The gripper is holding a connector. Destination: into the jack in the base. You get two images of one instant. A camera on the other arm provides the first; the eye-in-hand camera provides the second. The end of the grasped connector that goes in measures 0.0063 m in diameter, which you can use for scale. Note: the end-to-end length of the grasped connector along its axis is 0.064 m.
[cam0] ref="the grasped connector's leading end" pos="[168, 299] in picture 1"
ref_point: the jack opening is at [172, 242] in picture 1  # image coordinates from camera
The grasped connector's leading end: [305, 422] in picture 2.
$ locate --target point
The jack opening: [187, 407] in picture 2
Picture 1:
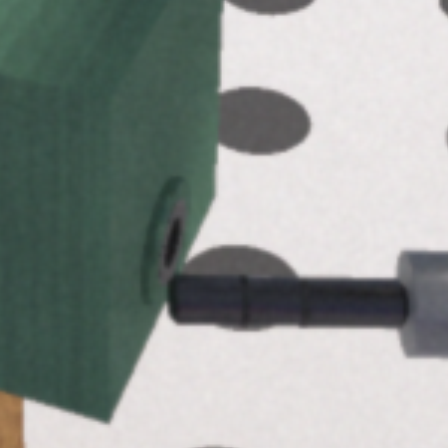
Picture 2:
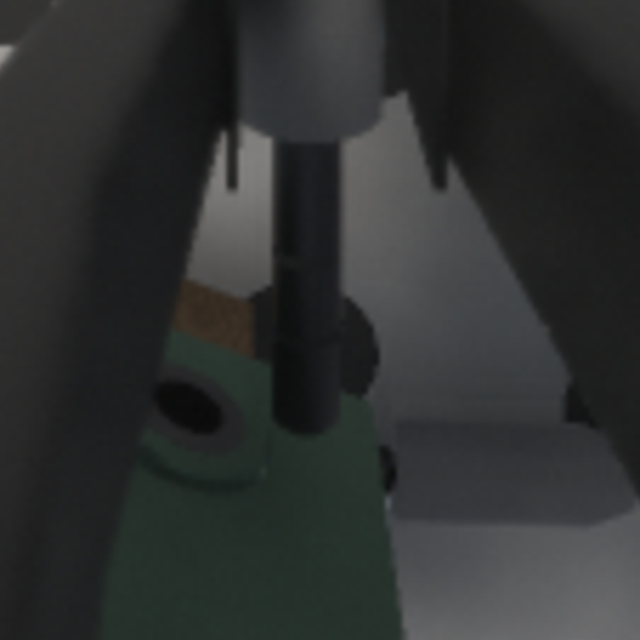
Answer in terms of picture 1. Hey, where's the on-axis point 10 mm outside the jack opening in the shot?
[245, 261]
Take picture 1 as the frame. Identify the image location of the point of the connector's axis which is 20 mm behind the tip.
[326, 302]
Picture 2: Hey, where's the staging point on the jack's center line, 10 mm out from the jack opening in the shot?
[228, 313]
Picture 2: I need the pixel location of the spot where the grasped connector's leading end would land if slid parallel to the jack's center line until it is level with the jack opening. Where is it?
[294, 447]
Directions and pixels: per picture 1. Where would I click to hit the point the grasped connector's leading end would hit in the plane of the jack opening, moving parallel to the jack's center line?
[147, 293]
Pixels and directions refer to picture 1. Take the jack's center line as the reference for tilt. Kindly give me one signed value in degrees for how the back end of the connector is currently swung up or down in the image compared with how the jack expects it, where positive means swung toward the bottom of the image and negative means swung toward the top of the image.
-14°
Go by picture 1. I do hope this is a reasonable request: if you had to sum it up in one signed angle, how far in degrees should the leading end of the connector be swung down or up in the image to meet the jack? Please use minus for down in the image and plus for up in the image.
+14°
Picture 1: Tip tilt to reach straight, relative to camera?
17° away from the camera.
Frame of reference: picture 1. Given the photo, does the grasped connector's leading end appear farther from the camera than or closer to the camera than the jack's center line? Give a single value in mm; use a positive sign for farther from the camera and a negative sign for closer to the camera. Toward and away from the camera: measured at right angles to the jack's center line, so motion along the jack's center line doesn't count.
-7.8
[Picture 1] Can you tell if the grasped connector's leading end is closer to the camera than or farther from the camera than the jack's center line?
closer
